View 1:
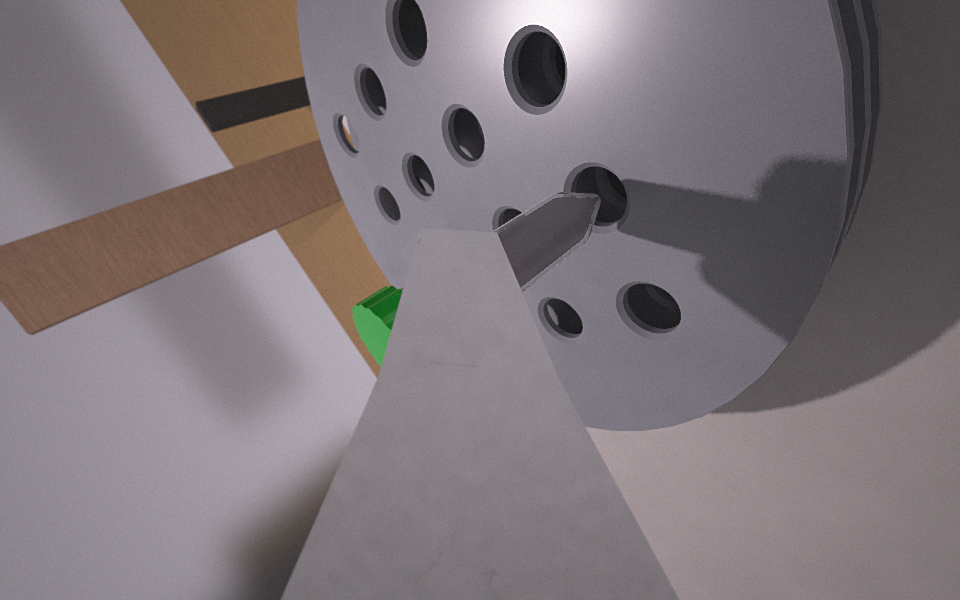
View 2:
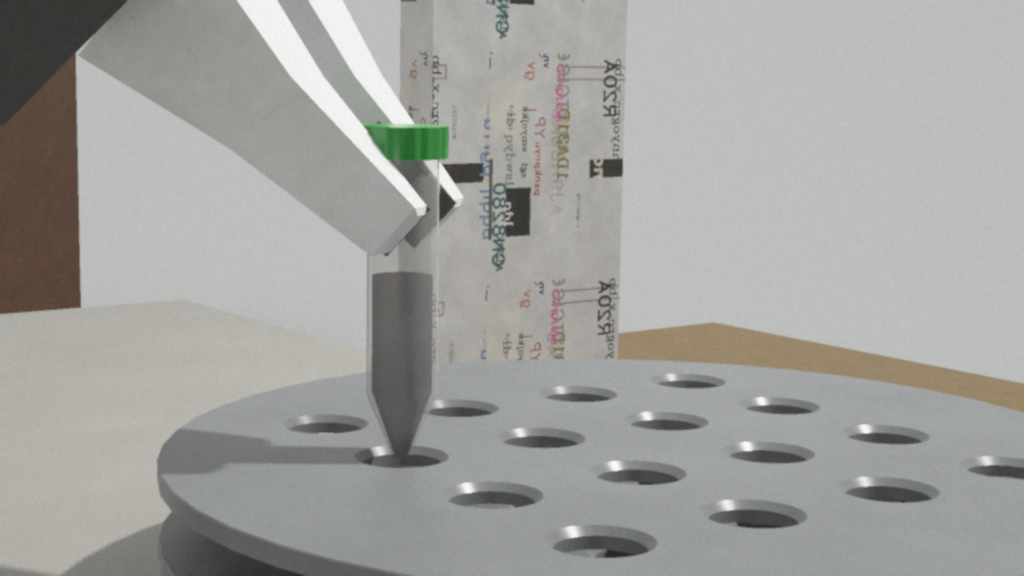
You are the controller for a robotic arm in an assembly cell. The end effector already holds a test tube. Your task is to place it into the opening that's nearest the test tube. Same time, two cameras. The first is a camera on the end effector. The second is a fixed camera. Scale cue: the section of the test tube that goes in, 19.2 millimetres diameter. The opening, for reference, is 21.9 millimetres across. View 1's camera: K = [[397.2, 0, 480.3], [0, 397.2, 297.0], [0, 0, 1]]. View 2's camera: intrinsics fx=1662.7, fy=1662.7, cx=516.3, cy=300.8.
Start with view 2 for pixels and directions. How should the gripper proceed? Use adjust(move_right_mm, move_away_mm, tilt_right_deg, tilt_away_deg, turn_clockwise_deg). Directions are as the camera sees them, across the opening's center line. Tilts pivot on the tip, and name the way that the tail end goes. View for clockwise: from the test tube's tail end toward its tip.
adjust(0.1, -0.2, 0, 0, 0)
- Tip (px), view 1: [594, 200]
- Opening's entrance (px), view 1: [594, 199]
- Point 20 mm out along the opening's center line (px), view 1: [561, 223]
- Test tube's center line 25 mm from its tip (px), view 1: [551, 230]
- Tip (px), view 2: [401, 455]
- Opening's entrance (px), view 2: [401, 456]
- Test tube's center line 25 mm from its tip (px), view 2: [401, 365]
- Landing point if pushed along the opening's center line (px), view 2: [401, 456]
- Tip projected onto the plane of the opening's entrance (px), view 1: [594, 200]
